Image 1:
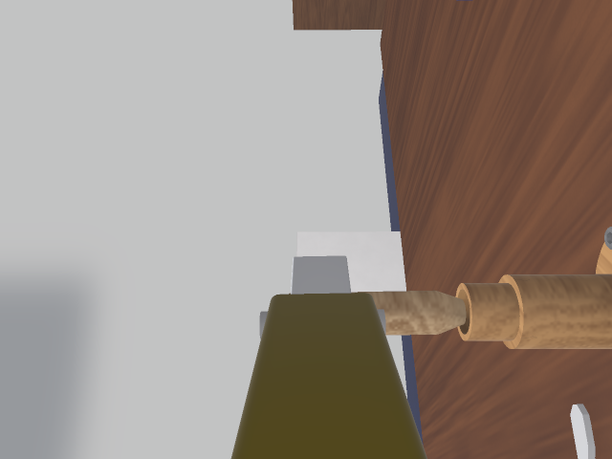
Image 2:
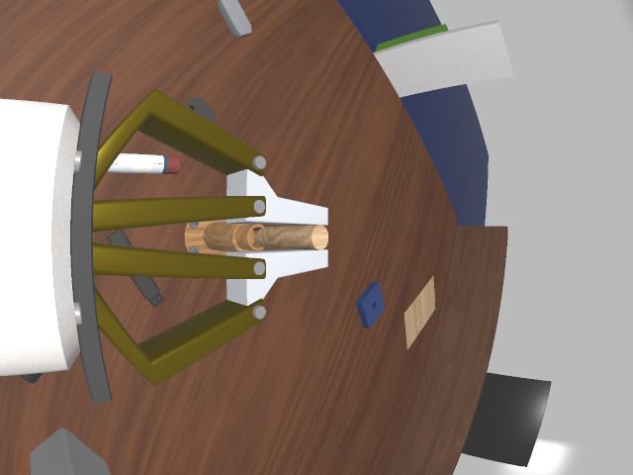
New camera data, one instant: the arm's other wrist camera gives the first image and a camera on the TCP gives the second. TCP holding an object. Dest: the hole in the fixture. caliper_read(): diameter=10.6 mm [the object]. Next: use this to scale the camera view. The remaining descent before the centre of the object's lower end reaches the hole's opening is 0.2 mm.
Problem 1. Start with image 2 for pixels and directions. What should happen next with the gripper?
It's lined up and straight, so push it straight in.
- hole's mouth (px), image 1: [463, 311]
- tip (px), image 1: [462, 311]
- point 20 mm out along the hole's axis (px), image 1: [381, 312]
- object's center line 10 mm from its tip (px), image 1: [421, 312]
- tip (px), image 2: [258, 237]
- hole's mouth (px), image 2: [258, 237]
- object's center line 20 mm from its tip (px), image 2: [284, 237]
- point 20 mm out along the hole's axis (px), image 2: [284, 238]
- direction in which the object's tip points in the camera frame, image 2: [-0.74, 0.00, 0.67]
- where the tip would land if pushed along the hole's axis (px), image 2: [258, 237]
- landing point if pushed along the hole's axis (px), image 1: [463, 311]
